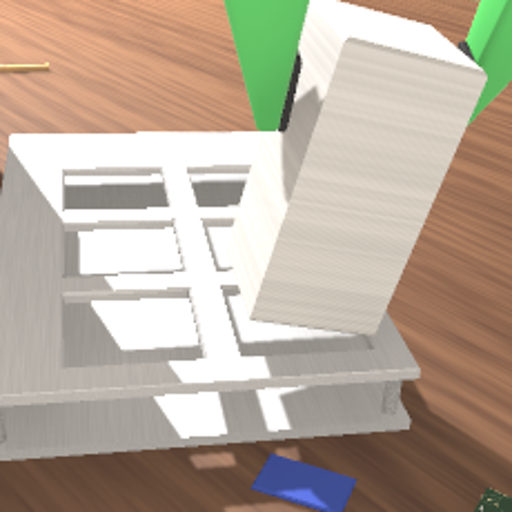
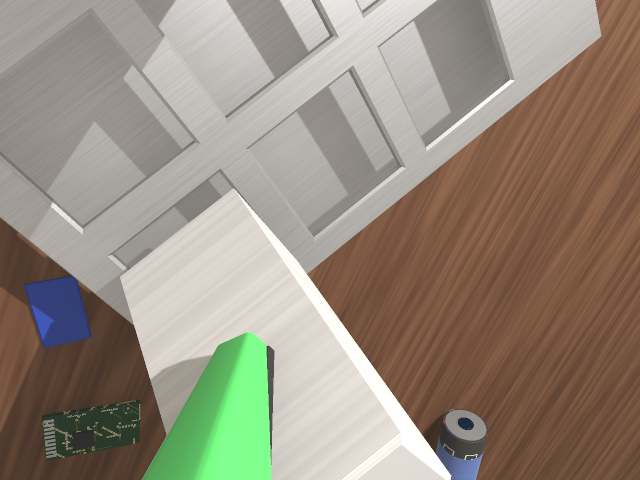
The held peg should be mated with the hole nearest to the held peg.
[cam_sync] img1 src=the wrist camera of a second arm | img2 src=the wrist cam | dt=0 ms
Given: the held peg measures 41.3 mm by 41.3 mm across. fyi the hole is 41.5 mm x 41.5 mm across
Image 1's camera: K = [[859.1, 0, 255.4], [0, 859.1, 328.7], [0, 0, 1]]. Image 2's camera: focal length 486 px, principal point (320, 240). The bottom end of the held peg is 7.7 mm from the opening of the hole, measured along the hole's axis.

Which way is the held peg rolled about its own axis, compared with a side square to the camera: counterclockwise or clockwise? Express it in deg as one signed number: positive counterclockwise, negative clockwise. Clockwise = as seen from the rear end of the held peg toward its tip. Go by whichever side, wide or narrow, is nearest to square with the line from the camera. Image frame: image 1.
+24

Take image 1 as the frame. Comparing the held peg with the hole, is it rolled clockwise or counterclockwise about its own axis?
Counterclockwise

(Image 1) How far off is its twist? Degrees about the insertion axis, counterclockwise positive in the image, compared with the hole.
+2

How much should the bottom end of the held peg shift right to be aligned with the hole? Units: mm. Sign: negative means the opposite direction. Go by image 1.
+0.3

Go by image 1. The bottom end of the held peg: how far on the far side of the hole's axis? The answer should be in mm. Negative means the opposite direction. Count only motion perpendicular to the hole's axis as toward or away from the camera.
+1.2

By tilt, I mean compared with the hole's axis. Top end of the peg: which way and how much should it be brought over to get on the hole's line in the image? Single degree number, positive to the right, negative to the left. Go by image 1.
-13°
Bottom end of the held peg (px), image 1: (296, 293)
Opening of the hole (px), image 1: (295, 315)
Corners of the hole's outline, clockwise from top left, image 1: (223, 286), (340, 281), (374, 347), (243, 355)
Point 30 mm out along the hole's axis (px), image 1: (302, 232)
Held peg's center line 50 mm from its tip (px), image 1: (348, 151)
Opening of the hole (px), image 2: (208, 257)
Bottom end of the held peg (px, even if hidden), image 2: (216, 265)
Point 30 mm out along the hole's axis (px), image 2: (230, 304)
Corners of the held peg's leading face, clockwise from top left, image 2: (125, 273), (231, 191), (291, 259), (203, 328)
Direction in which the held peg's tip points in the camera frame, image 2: [-0.46, -0.57, 0.68]
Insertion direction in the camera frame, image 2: [-0.40, -0.41, 0.82]
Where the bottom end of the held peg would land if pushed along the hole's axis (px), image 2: (211, 255)
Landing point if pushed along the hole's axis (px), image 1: (294, 313)

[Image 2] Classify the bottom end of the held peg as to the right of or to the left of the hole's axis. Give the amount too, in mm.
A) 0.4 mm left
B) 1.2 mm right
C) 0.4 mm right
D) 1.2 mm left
B

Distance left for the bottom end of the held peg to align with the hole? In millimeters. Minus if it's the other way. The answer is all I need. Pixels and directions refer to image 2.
+1.2
